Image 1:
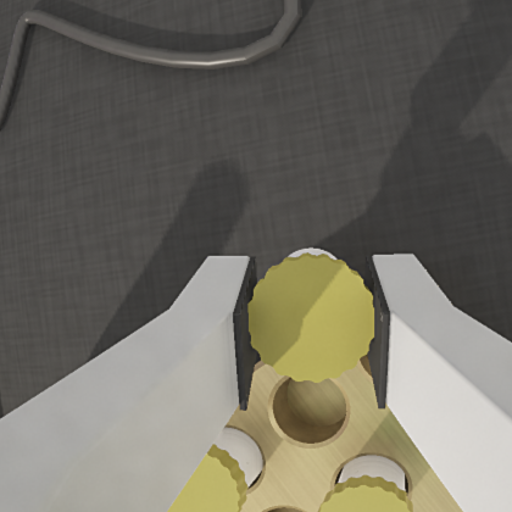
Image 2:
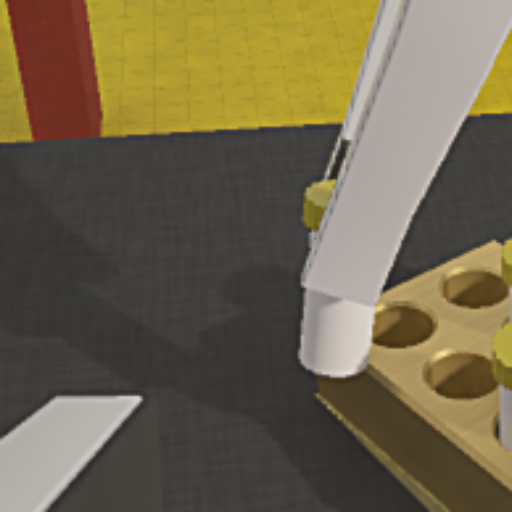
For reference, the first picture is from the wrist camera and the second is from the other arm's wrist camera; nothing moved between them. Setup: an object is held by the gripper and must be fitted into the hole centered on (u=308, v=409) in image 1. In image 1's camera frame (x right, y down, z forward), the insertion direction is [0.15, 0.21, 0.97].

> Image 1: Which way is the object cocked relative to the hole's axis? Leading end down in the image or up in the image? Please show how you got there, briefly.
Leading end at [311, 283]
50 mm back along its center line: [311, 319]
If it were straight, that would be at [270, 280]
The difference has a component of 38.9 px down in the image
At about 5.21 px/mm, that's 38.9 / 5.21 = 7.5 mm
Its rear end leans asin(7.5 / 50) = 9° that way, so its leading end points up in the image
So: up
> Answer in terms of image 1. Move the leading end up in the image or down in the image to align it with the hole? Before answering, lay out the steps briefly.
Leading end at [311, 283], hole at [308, 409]
Gap along the axis ≈ 5.4 mm
Pushed straight in, it lands at [314, 283]
Its miss has a component of 127.0 px up in the image
Scale that way ≈ 3.4 px/mm
Offset = 127.0 / 3.4 = 37.4 mm
So: down
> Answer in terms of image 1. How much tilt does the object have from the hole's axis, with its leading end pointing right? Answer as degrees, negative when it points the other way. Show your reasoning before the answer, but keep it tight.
Leading end at [311, 283]
50 mm back along its center line: [311, 319]
If it were straight, that would be at [270, 280]
The difference has a component of 40.1 px right
At about 5.16 px/mm, that's 40.1 / 5.16 = 7.8 mm
Its rear end leans asin(7.8 / 50) = 9° that way, so its leading end points left
So: -9
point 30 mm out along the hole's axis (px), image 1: [288, 435]
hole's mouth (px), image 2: [463, 372]
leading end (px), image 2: [333, 361]
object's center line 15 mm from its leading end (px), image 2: [338, 315]
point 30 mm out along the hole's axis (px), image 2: [462, 288]
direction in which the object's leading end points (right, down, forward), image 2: [-0.14, 0.92, 0.37]
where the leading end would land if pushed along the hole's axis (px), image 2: [335, 375]
